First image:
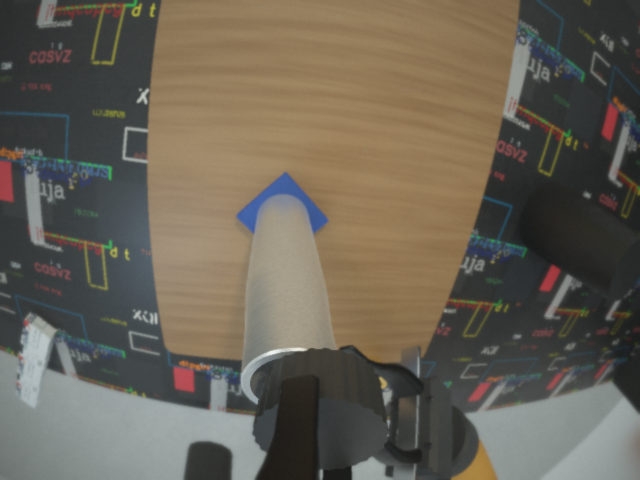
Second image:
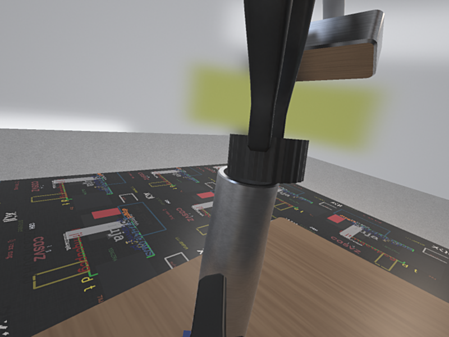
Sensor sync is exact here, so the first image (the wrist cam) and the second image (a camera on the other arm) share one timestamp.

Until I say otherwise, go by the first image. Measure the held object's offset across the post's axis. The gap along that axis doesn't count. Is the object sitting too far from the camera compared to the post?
Yes
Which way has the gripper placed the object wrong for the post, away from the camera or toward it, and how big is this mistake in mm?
Away from the camera, 1.2 mm.
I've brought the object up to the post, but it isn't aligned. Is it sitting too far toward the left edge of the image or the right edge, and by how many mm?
The right edge, 8.8 mm
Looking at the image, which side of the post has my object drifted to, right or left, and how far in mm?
Right, 8.8 mm
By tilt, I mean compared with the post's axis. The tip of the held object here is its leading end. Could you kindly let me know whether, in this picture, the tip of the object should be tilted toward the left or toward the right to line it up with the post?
The tip should be tilted toward the left.
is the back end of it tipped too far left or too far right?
left
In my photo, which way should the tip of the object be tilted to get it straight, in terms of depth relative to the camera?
Toward the camera
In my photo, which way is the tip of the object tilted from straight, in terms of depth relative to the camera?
Away from the camera
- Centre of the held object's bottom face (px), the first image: [321, 391]
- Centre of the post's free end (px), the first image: [292, 385]
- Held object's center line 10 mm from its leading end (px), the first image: [320, 416]
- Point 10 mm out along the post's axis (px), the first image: [294, 410]
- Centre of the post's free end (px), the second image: [248, 174]
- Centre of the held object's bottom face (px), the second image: [264, 174]
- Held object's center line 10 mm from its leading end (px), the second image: [266, 154]
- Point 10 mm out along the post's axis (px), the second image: [252, 156]
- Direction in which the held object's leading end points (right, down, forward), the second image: [-0.08, 0.98, 0.15]
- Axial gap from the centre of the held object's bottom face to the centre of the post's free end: 3.0 mm
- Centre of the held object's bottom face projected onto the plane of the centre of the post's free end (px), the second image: [263, 180]
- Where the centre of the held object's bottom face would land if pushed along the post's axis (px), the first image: [320, 384]
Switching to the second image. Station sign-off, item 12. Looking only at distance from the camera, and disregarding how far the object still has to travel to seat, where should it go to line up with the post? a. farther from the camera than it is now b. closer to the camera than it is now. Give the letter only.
a
